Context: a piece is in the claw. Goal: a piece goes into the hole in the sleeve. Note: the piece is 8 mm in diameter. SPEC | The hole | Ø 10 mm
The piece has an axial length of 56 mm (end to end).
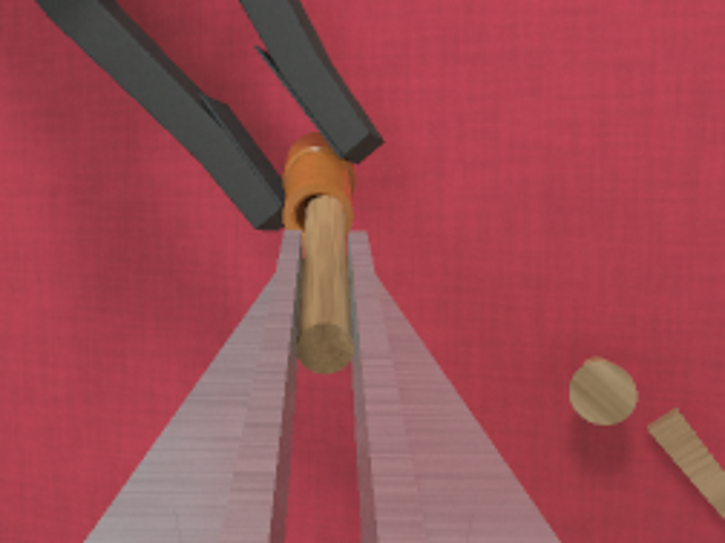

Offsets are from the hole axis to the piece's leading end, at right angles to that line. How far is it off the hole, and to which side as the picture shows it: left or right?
2 mm to the right

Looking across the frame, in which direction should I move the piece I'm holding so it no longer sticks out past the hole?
To the left.

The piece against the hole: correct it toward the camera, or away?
away

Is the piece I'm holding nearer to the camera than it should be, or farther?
It's nearer than it should be.

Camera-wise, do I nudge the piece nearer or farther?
farther
